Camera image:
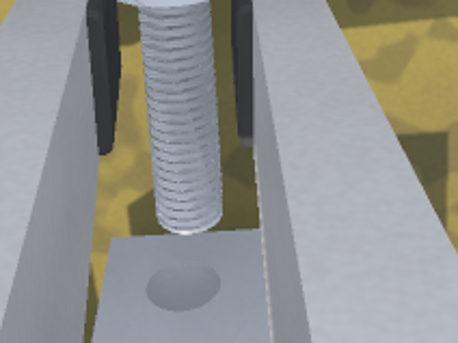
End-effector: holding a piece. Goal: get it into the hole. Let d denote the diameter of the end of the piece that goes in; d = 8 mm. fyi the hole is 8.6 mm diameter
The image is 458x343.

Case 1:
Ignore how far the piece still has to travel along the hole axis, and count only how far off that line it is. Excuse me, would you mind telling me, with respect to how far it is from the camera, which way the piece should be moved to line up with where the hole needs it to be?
Nearer the camera
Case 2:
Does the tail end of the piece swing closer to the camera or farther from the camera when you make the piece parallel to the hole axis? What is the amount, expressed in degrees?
0°
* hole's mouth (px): [183, 285]
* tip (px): [190, 214]
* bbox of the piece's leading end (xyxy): [157, 195, 222, 235]
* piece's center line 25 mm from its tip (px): [175, 24]
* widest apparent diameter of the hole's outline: 75 px
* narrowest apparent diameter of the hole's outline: 49 px
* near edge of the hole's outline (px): [185, 310]
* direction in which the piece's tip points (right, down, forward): [0.02, 0.92, 0.40]
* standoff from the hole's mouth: 7 mm
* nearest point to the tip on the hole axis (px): [178, 239]
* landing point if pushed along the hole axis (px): [194, 259]
